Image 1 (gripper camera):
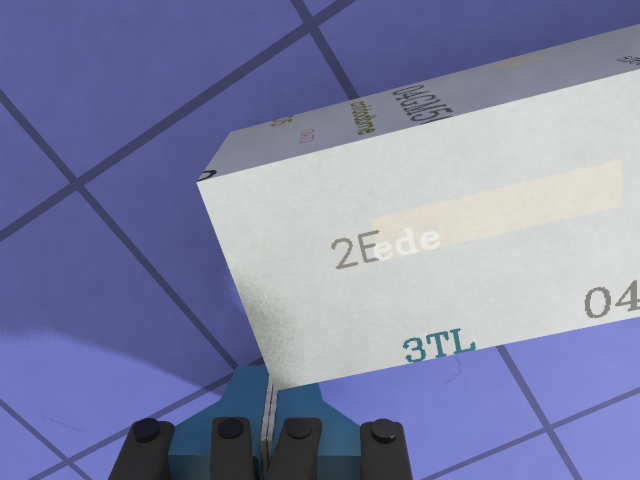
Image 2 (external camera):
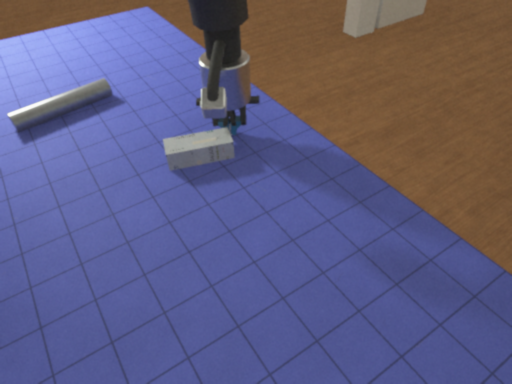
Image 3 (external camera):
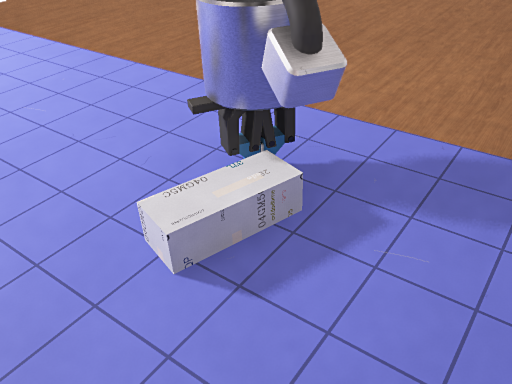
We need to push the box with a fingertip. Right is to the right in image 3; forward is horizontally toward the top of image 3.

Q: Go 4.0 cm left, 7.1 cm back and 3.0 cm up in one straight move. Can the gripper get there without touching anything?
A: No.
